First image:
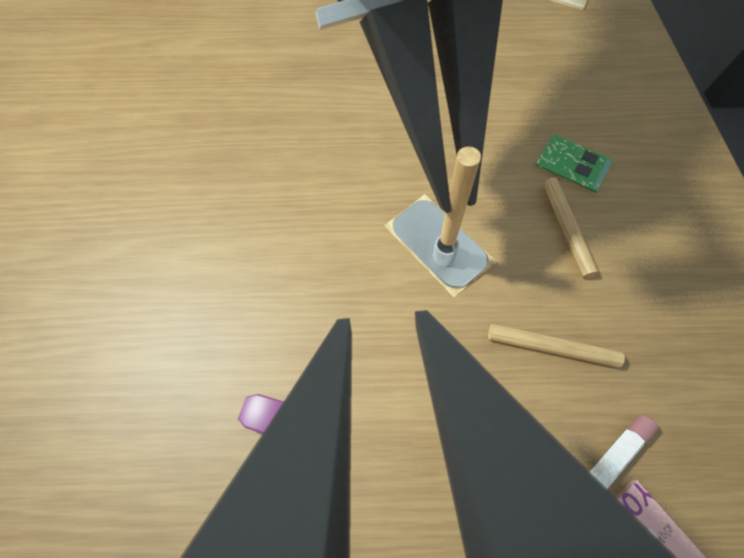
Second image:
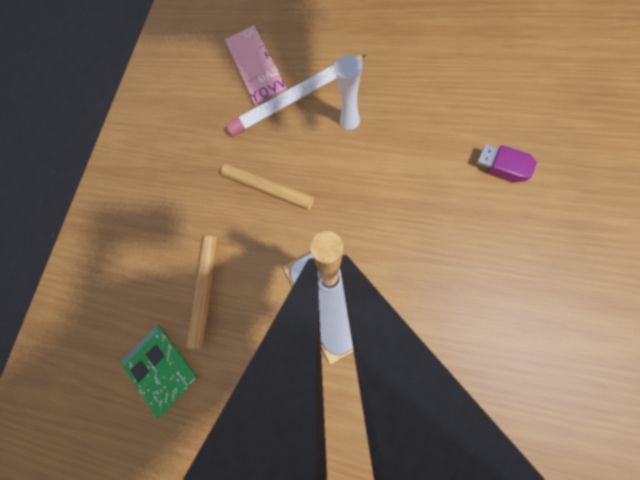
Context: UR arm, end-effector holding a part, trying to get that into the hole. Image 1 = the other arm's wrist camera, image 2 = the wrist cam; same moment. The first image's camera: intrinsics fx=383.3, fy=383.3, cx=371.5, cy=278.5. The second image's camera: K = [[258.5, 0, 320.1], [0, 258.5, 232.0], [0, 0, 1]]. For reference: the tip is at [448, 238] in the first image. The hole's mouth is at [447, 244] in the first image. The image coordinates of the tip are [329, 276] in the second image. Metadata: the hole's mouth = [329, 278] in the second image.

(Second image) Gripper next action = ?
It's lined up and straight, so slide it straight in.
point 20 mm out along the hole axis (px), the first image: [450, 228]
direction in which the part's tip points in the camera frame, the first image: [0.07, 0.35, 0.93]
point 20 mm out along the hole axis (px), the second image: [329, 274]
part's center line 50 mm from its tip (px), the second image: [328, 261]
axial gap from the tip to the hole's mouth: 0.84 cm
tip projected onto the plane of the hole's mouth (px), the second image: [329, 278]
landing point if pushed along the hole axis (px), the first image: [447, 244]
